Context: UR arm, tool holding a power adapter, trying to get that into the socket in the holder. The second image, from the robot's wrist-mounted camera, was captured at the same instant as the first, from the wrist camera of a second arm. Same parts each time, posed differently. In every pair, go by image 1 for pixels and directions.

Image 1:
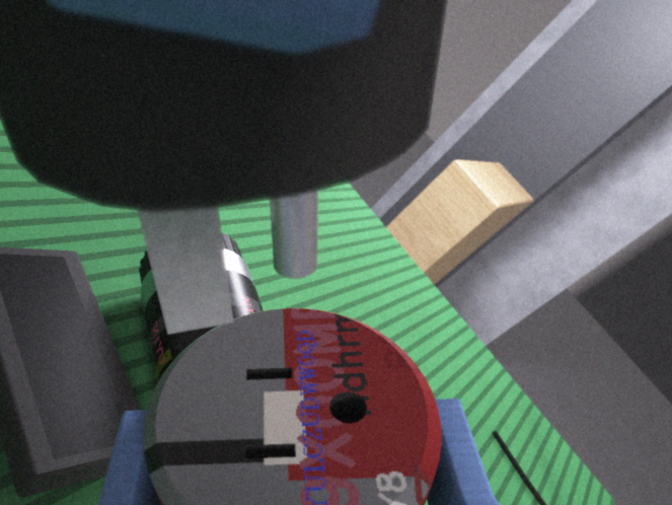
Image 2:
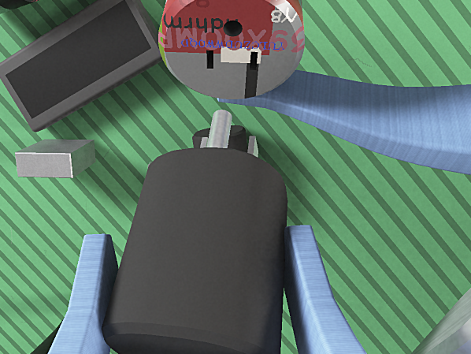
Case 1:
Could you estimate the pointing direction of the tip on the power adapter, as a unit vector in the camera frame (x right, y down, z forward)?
[0.04, 0.74, 0.67]

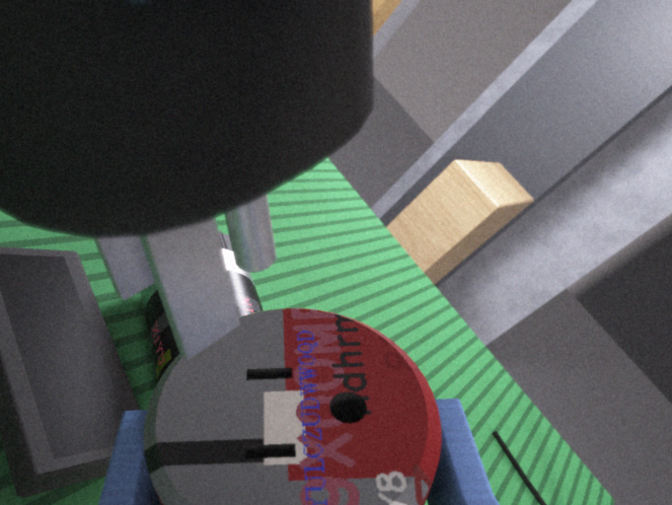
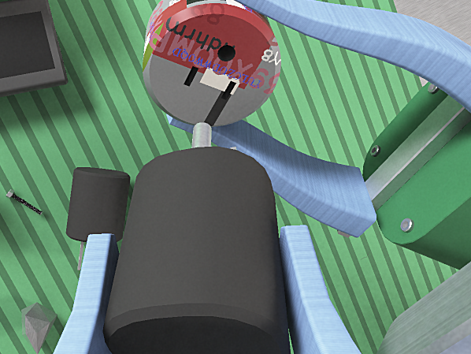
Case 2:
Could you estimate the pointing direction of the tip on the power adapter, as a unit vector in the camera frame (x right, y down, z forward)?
[0.12, 0.74, 0.66]

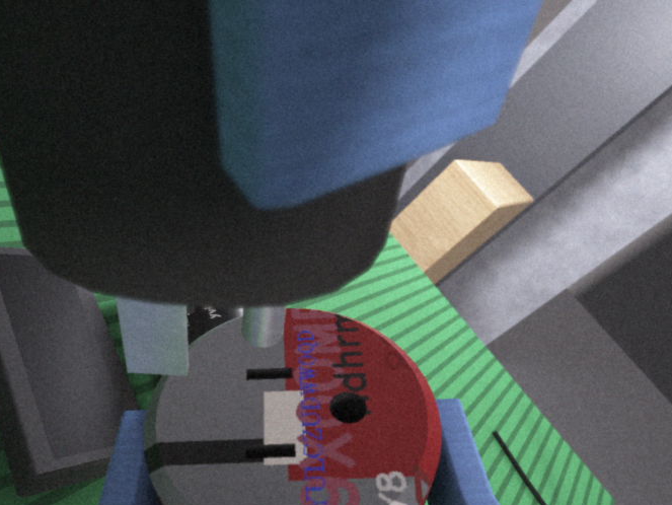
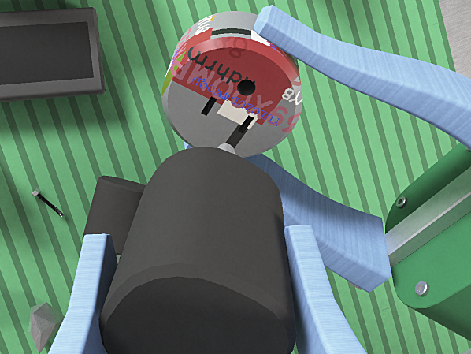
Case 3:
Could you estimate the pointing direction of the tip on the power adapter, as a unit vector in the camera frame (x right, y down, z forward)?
[-0.08, 0.73, 0.68]

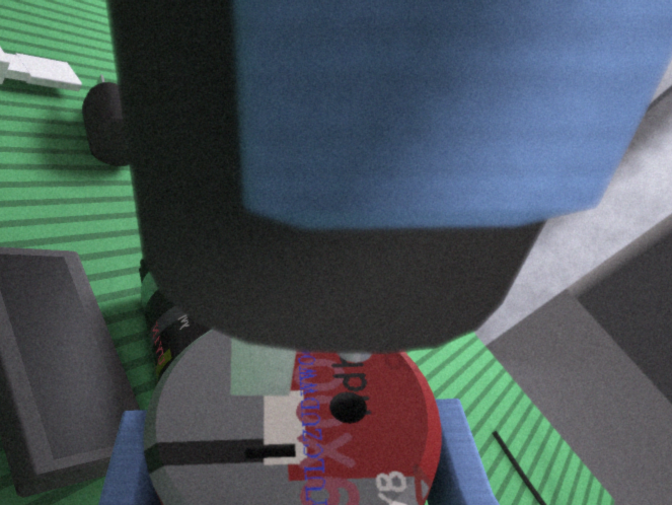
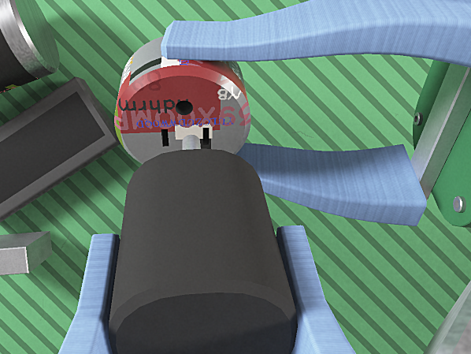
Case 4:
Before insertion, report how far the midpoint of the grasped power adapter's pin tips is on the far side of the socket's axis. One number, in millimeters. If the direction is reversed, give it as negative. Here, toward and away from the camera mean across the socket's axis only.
-1.8
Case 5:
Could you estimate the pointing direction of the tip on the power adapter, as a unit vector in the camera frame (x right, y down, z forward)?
[-0.08, 0.68, 0.73]
